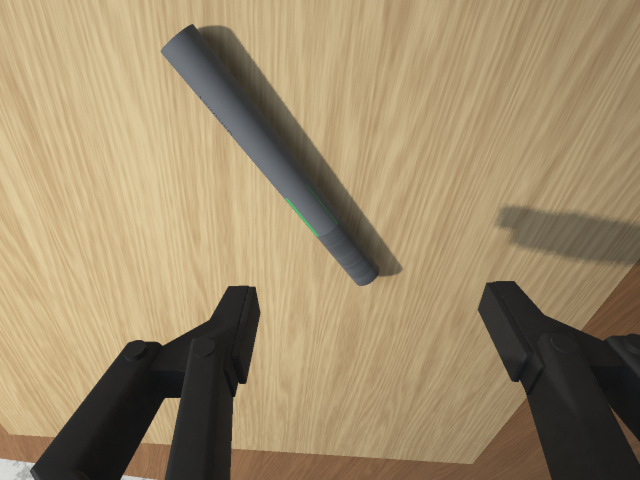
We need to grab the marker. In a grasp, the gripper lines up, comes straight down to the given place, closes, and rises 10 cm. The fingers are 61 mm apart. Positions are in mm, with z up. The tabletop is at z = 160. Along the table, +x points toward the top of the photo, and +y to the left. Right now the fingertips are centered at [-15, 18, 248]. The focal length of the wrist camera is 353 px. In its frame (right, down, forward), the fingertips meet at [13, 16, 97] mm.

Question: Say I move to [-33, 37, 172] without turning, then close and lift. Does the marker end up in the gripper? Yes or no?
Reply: No

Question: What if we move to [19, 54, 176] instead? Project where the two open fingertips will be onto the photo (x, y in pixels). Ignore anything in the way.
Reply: [186, 102] and [343, 97]

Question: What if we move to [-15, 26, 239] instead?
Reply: [238, 276] and [443, 272]

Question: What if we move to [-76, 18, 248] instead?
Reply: [274, 414] and [438, 413]

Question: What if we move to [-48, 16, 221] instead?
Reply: [283, 308] and [439, 306]

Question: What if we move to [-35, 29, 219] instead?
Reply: [247, 281] and [409, 278]

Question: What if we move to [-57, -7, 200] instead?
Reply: [338, 290] and [473, 288]

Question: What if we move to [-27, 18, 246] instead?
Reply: [263, 323] and [468, 320]

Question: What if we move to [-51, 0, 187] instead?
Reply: [324, 261] and [453, 259]
